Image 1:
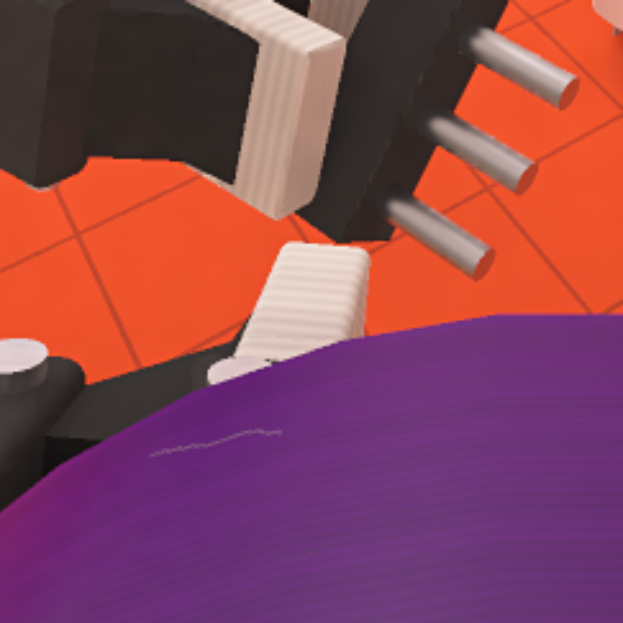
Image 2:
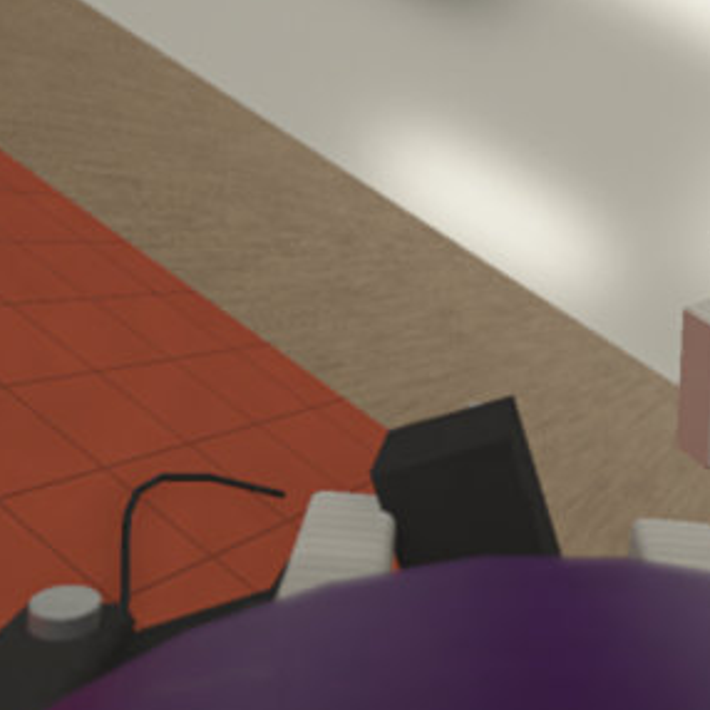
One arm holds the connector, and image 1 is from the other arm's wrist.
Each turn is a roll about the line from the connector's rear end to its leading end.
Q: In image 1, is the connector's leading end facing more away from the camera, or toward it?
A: toward

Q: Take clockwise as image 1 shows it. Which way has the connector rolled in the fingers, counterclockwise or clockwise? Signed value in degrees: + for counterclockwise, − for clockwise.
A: -22

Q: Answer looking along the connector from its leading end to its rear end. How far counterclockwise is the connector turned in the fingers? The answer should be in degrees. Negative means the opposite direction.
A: -22

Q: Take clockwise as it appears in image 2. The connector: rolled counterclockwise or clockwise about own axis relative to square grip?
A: counterclockwise
